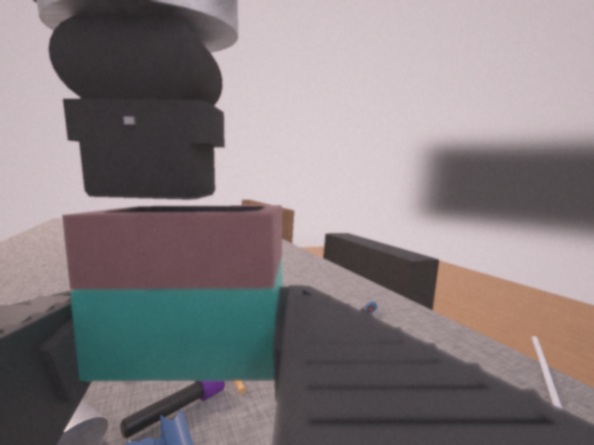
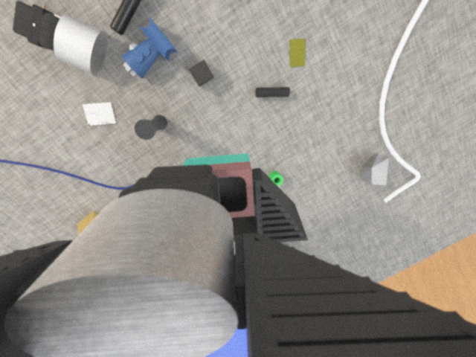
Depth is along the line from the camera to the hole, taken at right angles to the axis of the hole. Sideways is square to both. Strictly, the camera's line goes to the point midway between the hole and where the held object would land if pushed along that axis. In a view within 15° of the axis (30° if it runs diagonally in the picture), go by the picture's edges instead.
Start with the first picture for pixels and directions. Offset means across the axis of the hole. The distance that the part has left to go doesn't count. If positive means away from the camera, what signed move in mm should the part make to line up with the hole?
-16.0 mm
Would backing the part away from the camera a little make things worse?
Yes
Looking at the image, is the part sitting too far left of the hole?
Yes
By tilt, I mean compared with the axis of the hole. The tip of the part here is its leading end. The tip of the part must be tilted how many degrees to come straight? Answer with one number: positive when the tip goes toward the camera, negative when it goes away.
+4°
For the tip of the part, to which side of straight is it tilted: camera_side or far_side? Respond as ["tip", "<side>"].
["tip", "far_side"]
